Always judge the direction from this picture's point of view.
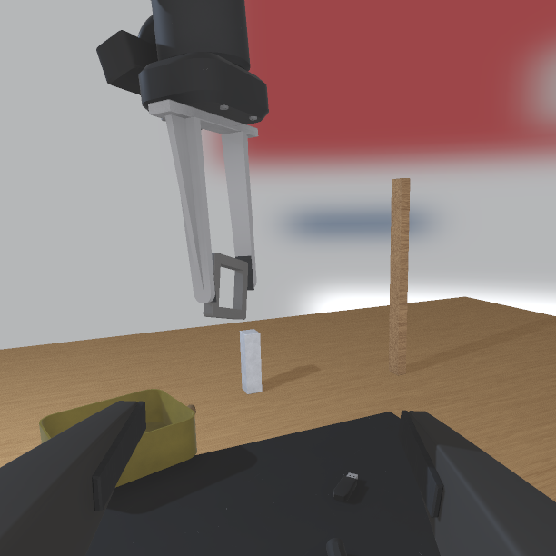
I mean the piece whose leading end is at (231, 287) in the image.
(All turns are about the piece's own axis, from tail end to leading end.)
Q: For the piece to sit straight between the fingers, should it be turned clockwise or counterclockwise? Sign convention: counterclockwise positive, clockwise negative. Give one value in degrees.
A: 15
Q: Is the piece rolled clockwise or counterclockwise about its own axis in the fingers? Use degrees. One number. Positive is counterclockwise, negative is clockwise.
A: -15
